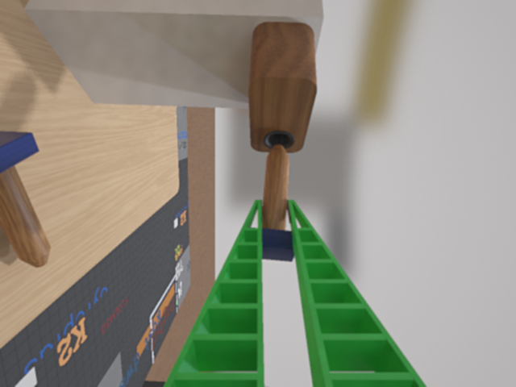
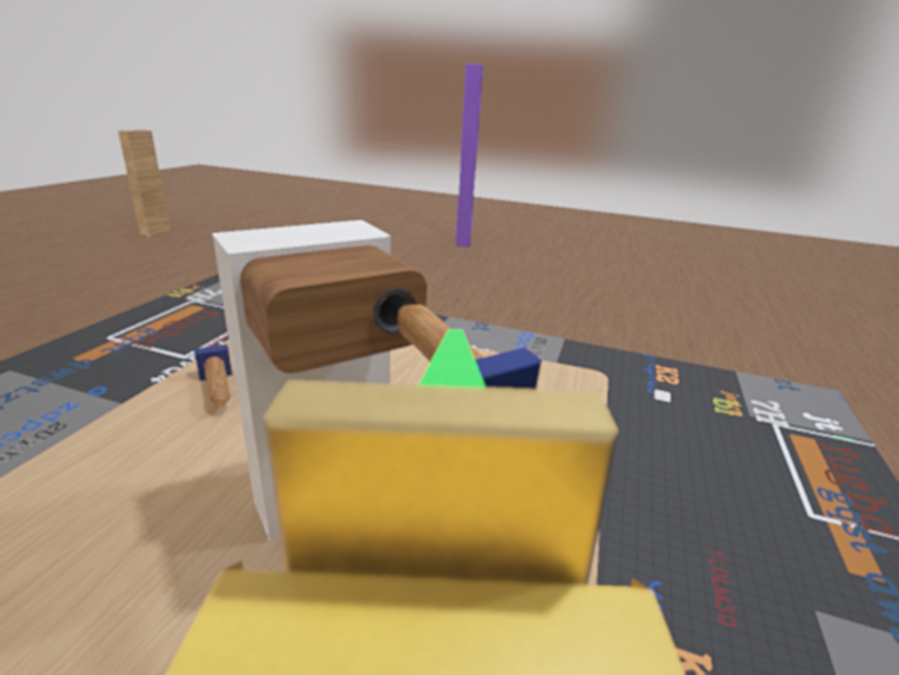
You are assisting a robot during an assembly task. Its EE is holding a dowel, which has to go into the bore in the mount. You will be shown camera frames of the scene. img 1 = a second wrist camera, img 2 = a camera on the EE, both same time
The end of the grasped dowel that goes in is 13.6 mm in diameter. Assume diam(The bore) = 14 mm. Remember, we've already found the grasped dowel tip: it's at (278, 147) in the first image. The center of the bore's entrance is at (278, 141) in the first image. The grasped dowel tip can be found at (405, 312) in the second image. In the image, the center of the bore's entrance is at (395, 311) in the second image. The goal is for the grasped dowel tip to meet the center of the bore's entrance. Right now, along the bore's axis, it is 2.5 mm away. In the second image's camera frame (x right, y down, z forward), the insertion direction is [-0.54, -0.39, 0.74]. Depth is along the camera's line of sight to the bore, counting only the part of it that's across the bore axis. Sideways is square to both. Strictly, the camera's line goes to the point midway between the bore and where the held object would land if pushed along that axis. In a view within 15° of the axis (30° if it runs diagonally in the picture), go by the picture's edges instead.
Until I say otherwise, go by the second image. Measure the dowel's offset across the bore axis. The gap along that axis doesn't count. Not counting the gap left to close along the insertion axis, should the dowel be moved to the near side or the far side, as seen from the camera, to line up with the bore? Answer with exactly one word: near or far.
near
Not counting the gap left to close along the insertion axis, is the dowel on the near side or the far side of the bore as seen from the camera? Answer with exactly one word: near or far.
far
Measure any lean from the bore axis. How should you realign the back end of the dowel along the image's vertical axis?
Tilt it up
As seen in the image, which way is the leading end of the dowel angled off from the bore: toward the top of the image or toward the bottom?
top
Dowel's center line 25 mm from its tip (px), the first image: (276, 183)
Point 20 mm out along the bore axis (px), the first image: (278, 170)
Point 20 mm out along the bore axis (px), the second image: (421, 331)
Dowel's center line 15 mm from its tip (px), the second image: (423, 329)
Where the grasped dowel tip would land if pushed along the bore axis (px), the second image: (402, 310)
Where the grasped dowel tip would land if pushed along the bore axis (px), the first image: (278, 144)
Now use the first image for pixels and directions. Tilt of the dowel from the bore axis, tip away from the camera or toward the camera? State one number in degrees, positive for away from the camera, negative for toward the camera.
+3
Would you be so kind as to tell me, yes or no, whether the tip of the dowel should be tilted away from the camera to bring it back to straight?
No
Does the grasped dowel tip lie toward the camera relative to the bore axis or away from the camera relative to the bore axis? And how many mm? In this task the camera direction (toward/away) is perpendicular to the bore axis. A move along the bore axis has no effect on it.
2.9 mm away
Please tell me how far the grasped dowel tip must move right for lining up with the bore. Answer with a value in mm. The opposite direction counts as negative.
+0.2
